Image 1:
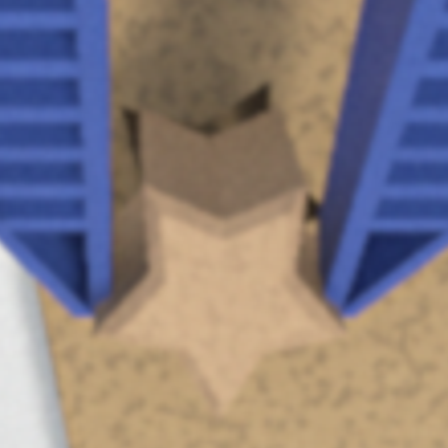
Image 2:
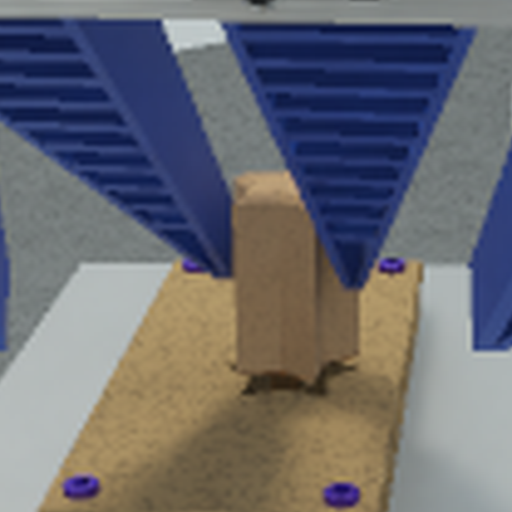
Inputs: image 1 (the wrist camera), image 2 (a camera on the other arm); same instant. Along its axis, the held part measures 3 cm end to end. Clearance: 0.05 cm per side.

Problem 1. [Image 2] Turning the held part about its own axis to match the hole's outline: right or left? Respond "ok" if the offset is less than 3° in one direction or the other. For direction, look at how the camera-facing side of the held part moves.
right
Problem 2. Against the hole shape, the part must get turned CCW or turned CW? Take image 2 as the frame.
CCW
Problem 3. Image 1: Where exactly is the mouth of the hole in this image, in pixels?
(210, 195)
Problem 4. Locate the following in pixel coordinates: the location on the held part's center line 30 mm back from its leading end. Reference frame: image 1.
(222, 298)
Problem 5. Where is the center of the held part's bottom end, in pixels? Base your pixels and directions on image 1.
(207, 199)
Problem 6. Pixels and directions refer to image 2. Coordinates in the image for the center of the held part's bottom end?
(291, 363)
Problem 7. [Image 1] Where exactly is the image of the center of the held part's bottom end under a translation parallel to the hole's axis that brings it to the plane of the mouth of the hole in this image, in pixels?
(206, 193)
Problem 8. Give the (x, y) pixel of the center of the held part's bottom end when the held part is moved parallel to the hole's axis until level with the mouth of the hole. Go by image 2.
(292, 374)
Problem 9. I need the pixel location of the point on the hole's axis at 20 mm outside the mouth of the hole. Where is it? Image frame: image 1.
(222, 259)
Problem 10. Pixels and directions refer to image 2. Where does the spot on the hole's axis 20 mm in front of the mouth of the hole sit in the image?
(287, 256)
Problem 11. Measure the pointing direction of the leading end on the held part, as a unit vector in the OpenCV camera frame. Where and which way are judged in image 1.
[0.00, -0.49, 0.87]
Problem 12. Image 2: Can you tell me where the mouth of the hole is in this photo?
(290, 373)
